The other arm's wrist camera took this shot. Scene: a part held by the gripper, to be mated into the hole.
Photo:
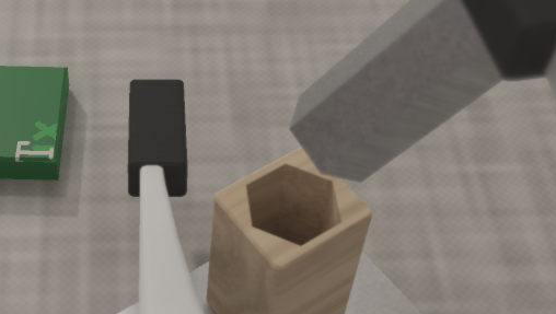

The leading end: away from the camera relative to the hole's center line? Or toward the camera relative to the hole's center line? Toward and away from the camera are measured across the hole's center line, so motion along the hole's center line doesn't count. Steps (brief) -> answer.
Leading end at [329, 138], hole at [293, 203]
Gap along the axis ≈ 19.9 mm
Pushed straight in, it lands at [312, 225]
Its miss has a component of 17.7 px toward the camera
Scale that way ≈ 5.44 px/mm
Offset = 17.7 / 5.44 = 3.3 mm
Answer: toward
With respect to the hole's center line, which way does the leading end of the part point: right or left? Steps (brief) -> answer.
Leading end at [329, 138]
20 mm back along its center line: [438, 52]
If it were straight, that would be at [352, 29]
The difference has a component of 90.6 px right
At about 8.67 px/mm, that's 90.6 / 8.67 = 10.4 mm
Its top leans asin(10.4 / 20) = 31° that way, so its leading end points left
Answer: left
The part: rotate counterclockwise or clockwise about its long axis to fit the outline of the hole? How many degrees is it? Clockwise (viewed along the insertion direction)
counterclockwise, 23 degrees
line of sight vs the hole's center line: 37 degrees
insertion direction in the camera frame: [0.00, 0.66, 0.75]
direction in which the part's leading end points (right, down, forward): [-0.53, 0.53, 0.67]
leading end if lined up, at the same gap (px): [308, 115]
